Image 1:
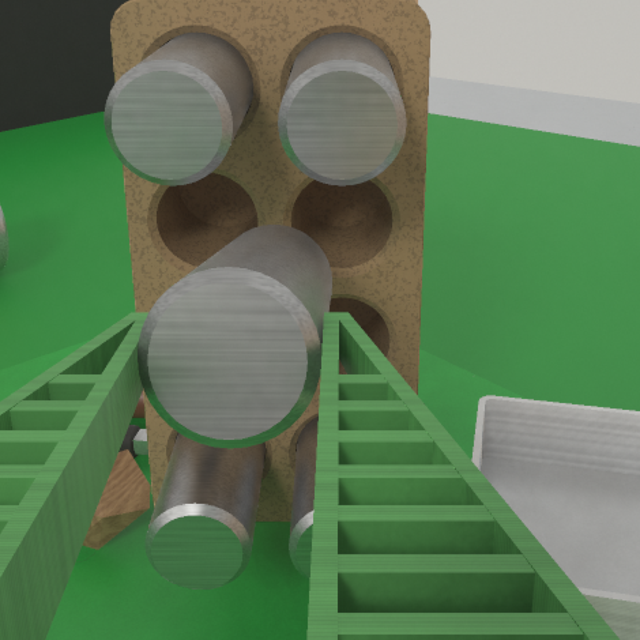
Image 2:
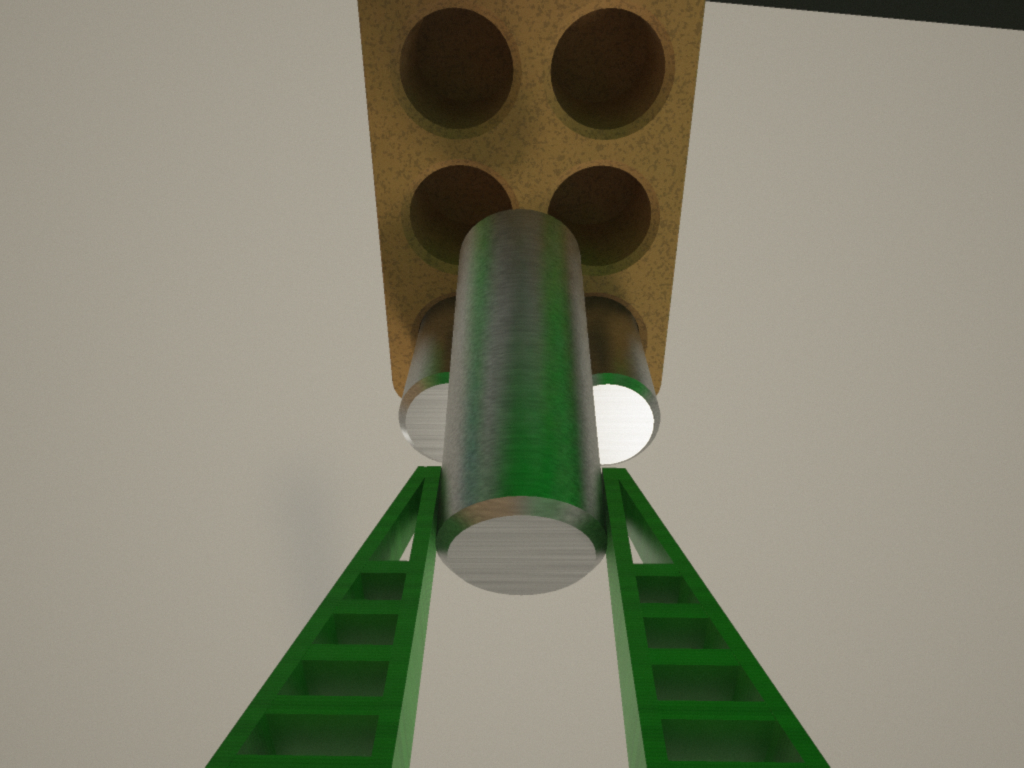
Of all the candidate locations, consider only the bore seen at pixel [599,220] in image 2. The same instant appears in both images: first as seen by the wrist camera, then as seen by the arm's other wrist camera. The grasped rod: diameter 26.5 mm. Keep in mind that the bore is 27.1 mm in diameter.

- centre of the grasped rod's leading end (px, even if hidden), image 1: (275, 281)
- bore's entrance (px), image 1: (206, 223)
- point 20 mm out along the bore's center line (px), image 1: (194, 251)
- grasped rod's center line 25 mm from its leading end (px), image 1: (264, 299)
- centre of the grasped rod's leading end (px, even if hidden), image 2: (519, 255)
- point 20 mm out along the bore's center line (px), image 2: (606, 248)
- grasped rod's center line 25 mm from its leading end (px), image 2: (520, 331)
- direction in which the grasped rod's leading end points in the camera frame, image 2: [0.00, -0.72, 0.70]
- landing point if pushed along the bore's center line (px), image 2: (520, 209)
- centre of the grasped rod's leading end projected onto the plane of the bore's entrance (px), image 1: (283, 233)
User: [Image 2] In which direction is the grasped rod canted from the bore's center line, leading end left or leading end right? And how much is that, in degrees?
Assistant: 1 degree right
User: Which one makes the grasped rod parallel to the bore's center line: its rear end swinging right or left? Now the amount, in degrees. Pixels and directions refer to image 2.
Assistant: 1 degree right
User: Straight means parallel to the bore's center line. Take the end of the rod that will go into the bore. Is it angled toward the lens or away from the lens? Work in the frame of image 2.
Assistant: Toward the lens
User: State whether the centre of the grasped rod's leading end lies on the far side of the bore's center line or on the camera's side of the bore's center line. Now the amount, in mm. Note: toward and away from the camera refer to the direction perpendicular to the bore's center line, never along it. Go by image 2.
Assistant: 6 mm to the camera's side
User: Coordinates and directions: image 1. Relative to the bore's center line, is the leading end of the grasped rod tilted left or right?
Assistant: right
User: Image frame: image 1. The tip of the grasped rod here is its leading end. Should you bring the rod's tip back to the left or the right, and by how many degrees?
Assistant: The left, 5°
